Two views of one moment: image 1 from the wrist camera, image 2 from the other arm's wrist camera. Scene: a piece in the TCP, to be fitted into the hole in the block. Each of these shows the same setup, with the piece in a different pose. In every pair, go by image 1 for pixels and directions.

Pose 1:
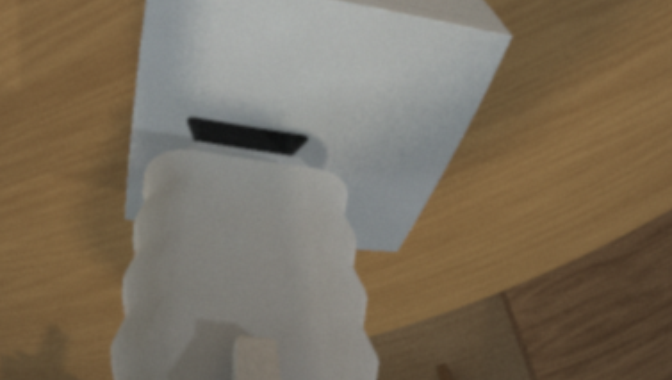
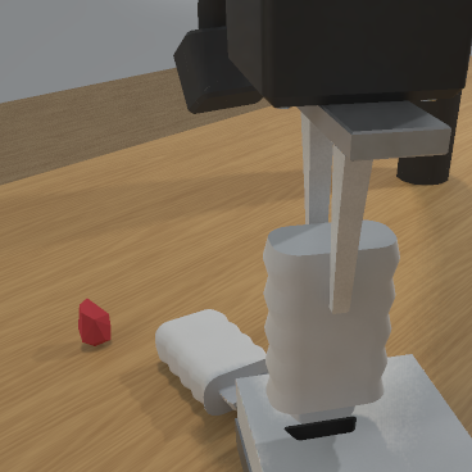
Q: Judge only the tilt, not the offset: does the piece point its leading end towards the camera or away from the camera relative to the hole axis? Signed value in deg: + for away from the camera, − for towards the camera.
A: 0
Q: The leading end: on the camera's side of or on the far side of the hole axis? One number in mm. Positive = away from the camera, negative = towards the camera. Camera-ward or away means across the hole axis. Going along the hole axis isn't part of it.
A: 0.0

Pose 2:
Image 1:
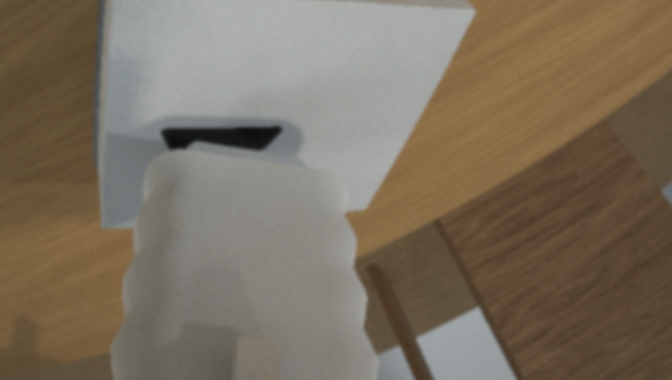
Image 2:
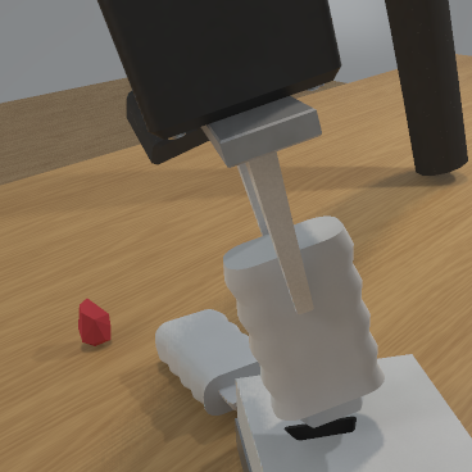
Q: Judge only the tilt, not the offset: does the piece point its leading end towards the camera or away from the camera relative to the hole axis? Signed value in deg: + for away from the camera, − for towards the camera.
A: +11
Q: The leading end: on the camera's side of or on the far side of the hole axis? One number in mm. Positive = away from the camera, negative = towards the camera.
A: +1.5

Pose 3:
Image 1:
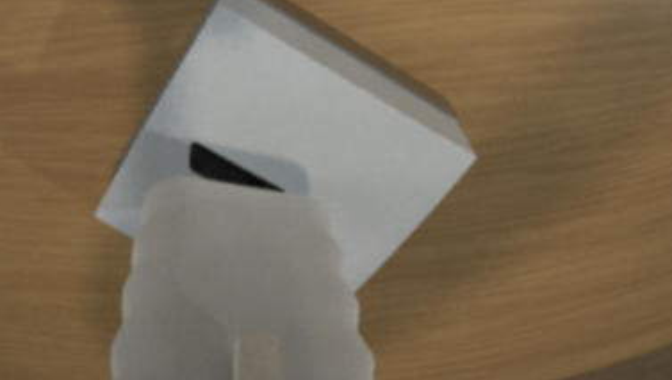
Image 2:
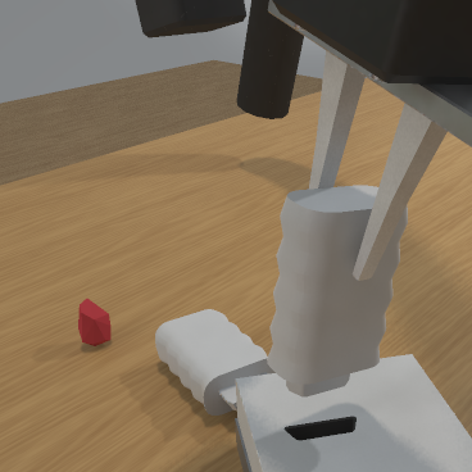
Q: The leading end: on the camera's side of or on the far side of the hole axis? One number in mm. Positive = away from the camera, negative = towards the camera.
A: -5.2

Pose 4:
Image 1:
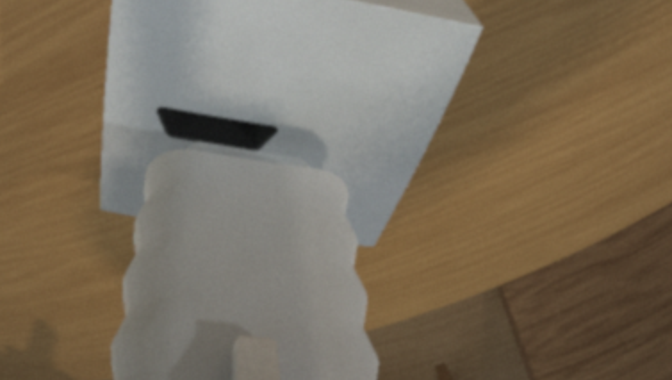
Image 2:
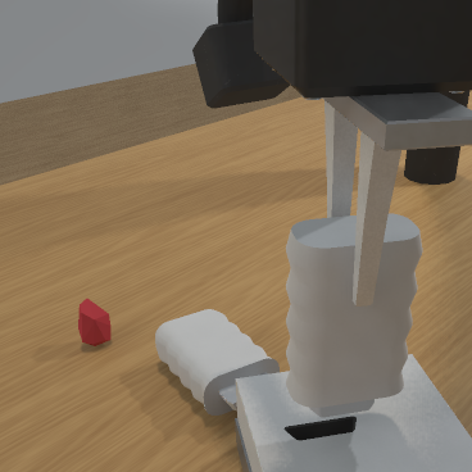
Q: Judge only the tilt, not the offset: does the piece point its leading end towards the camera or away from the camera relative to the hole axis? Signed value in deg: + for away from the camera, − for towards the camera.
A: 0
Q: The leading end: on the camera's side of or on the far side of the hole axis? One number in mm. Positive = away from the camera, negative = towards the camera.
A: +1.0

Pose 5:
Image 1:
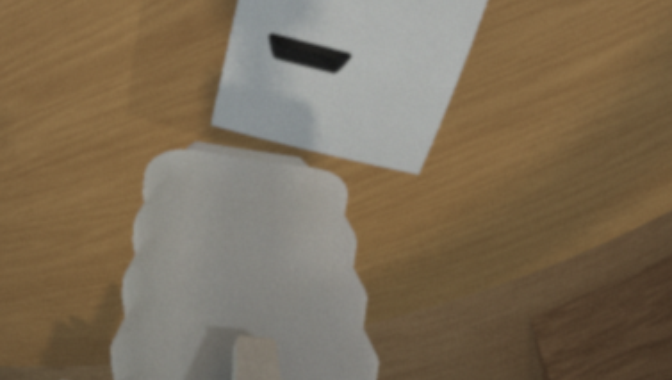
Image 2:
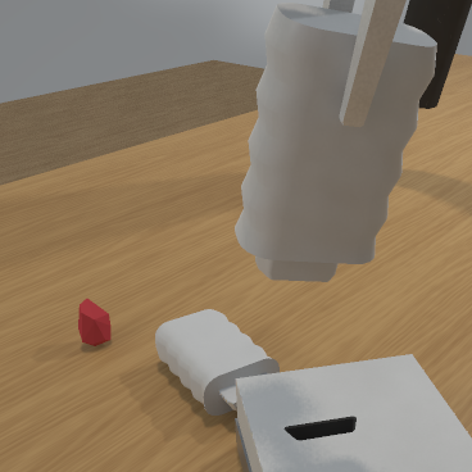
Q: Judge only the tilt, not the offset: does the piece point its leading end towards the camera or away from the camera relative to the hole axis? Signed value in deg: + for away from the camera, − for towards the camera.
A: -8

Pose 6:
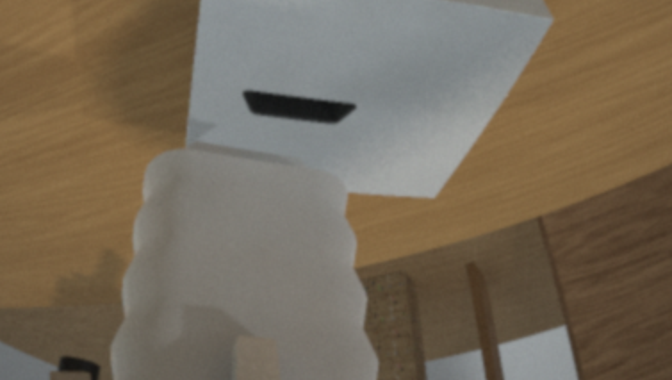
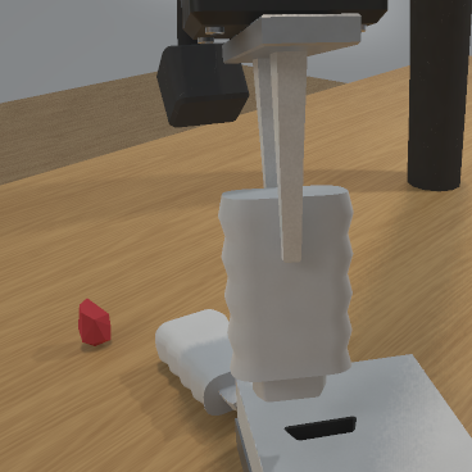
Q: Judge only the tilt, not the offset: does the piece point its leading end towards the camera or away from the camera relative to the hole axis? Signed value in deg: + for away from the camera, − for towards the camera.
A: +12
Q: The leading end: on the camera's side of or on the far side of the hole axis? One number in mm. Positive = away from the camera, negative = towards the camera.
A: -2.3
